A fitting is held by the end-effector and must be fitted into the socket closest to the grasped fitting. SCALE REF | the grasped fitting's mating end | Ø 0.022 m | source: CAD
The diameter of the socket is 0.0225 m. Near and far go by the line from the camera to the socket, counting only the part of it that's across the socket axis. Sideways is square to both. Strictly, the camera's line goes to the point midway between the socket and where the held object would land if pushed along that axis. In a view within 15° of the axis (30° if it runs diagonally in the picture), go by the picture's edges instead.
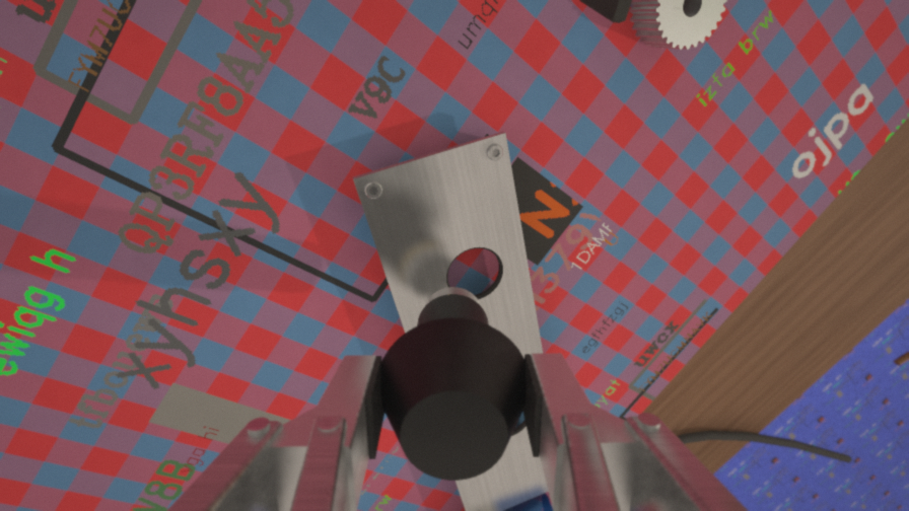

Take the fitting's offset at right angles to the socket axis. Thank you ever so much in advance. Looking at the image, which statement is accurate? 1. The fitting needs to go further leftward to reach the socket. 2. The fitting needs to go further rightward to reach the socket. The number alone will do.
2
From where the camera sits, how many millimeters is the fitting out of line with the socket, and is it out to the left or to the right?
15 mm, to the left
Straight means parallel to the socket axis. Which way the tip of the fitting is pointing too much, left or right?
It points too much to the right.
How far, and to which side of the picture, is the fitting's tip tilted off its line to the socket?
10° to the right
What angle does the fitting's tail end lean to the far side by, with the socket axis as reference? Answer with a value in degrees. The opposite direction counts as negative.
-13
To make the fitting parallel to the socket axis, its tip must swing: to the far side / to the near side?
Near side
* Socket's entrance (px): (475, 274)
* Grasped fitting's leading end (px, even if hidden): (452, 312)
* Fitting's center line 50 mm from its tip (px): (453, 389)
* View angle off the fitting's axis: 25°
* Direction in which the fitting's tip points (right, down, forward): [-0.01, -0.32, 0.95]
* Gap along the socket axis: 15 mm
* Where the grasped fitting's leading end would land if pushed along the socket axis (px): (442, 293)
